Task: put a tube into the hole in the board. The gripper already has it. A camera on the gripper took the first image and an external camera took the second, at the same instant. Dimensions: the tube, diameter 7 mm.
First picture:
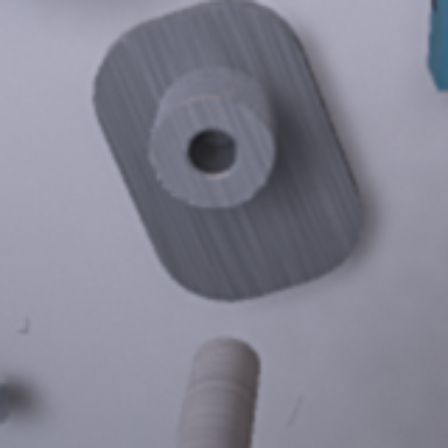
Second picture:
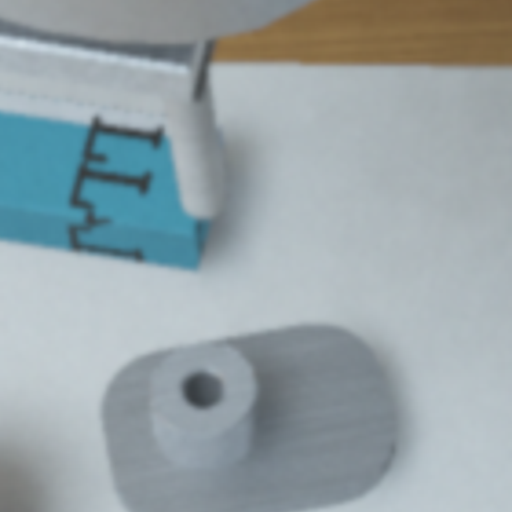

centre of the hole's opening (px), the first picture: [212, 153]
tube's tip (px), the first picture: [226, 365]
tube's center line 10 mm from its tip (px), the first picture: [218, 415]
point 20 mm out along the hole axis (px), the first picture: [205, 211]
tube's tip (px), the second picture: [204, 197]
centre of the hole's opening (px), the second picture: [203, 388]
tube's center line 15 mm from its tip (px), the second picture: [196, 146]
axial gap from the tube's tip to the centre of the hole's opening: 55 mm
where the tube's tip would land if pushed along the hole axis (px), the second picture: [217, 370]
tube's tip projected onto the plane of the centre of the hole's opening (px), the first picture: [239, 165]

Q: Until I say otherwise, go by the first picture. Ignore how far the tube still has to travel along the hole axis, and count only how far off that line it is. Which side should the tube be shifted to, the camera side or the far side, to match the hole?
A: The camera side, 2 mm.

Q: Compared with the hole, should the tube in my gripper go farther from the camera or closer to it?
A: It should go closer to the camera.

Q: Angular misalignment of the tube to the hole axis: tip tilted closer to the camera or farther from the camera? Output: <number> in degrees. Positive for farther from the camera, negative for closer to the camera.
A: +2

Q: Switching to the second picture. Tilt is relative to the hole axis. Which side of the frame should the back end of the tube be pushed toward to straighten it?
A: Right

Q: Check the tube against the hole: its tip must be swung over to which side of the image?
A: Left
